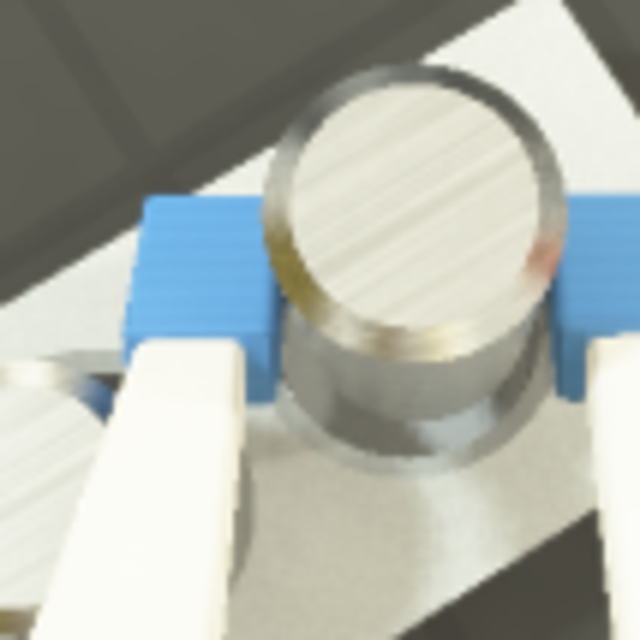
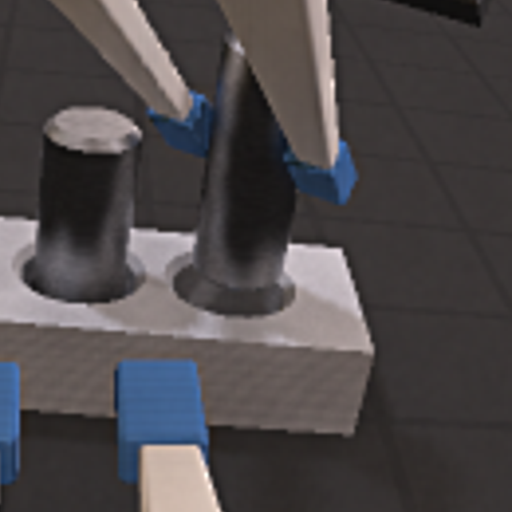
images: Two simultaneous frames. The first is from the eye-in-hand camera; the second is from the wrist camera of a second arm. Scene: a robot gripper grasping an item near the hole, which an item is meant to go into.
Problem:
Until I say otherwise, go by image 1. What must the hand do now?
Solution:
It's lined up and straight, so guide it straight in.
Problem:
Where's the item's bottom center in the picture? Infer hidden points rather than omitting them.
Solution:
(417, 312)
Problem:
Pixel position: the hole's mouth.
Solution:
(407, 317)
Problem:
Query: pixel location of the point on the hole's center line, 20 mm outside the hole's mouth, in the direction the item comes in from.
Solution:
(405, 286)
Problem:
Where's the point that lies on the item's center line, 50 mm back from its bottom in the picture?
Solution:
(414, 217)
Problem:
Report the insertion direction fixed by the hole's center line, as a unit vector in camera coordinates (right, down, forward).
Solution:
[-0.04, 0.25, 0.97]
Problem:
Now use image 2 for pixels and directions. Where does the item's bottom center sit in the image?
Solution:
(236, 272)
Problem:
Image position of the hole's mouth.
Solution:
(230, 281)
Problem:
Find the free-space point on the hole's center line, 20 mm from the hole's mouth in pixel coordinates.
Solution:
(244, 200)
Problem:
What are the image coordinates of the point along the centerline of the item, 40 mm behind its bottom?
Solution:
(264, 103)
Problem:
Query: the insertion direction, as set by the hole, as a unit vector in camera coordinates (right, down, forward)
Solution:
[-0.10, 0.85, 0.51]
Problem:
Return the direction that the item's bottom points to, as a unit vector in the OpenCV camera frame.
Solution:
[-0.10, 0.85, 0.52]
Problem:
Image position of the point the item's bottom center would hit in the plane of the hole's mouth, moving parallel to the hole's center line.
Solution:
(234, 282)
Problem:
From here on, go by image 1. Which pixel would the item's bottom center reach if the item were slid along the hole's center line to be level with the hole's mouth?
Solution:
(417, 316)
